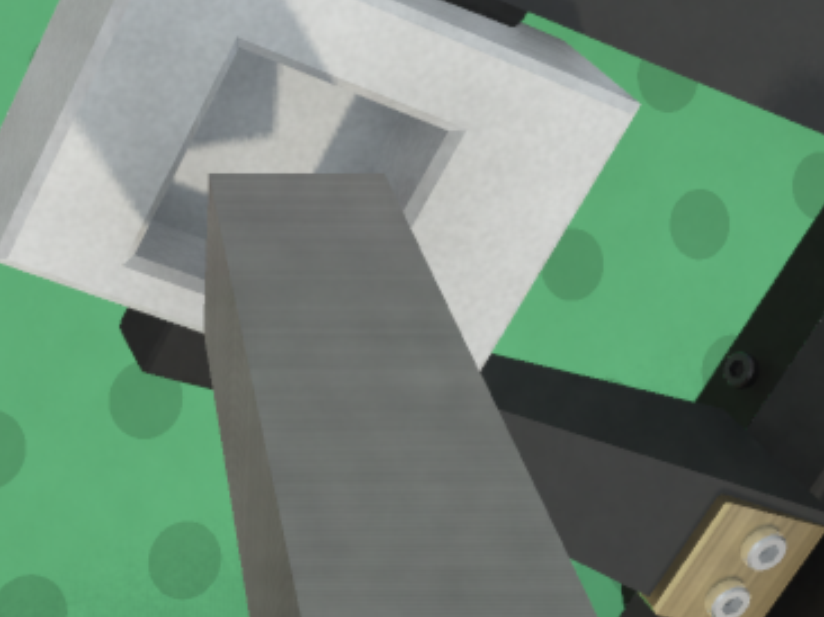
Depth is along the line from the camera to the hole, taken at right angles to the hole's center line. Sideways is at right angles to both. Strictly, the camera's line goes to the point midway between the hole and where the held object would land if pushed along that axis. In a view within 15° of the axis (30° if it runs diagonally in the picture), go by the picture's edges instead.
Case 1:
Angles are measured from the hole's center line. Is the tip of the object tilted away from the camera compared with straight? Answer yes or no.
yes

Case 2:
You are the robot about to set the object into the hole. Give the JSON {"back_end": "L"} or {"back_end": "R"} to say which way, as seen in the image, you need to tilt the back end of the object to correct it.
{"back_end": "R"}

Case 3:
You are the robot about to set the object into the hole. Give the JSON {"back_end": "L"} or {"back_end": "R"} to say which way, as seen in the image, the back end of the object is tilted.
{"back_end": "L"}

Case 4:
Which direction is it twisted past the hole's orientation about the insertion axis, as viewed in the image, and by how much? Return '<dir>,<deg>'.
counterclockwise,24

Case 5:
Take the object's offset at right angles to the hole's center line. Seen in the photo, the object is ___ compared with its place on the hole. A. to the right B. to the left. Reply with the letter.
B

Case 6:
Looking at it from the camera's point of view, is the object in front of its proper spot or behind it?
behind
